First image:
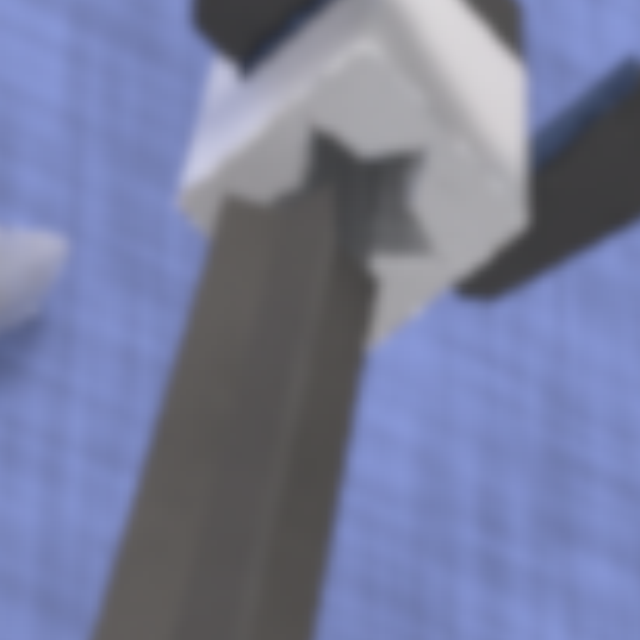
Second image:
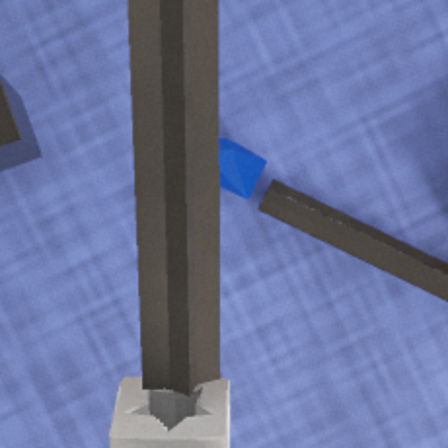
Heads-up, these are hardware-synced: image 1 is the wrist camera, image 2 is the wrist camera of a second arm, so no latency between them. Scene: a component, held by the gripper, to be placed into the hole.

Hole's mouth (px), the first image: (350, 211)
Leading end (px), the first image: (288, 258)
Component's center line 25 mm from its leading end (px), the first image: (251, 409)
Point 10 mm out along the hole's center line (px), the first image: (344, 261)
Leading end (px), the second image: (178, 378)
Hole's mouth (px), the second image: (172, 405)
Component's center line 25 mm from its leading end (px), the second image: (174, 231)
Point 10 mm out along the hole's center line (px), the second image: (170, 349)
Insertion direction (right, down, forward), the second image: [0.01, 0.88, 0.48]
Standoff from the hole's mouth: 1.8 mm
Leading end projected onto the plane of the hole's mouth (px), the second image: (178, 388)
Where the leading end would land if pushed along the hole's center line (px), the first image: (290, 249)
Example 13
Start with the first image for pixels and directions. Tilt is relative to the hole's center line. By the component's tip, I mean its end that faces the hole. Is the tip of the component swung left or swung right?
It's swung right.
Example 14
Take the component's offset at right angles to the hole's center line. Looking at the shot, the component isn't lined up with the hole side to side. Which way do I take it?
Right
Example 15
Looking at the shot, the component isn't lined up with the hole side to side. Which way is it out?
Left
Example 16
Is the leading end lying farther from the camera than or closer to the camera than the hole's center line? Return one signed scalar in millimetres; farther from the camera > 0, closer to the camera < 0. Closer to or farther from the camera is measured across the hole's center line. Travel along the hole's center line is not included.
3.5
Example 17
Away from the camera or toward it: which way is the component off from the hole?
away
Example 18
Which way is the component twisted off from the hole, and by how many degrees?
Counterclockwise, 19°
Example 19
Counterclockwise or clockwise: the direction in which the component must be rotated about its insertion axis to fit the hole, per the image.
clockwise
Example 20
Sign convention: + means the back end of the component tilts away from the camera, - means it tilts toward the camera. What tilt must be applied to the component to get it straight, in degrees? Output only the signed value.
-3
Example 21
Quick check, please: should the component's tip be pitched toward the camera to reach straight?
No
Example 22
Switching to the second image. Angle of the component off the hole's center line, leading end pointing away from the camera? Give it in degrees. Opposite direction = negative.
-3
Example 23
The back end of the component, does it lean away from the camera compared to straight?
Yes
